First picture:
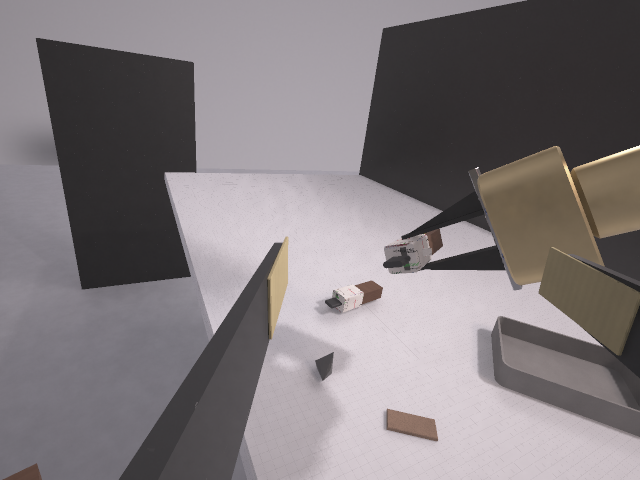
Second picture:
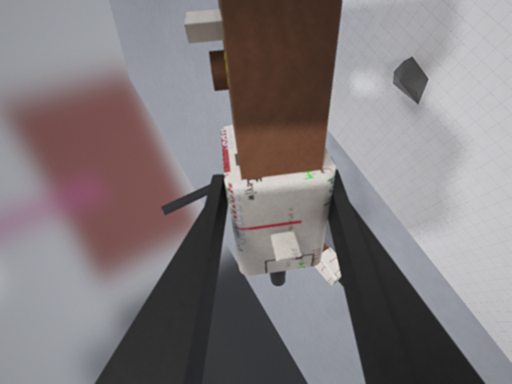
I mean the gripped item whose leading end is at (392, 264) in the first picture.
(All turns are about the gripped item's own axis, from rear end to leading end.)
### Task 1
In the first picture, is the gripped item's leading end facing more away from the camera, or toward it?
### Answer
Toward
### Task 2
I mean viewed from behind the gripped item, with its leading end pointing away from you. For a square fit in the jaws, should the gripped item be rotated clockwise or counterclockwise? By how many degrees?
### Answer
Clockwise, 9.2°
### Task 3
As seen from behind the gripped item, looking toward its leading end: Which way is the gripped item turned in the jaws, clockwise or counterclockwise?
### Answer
Counterclockwise
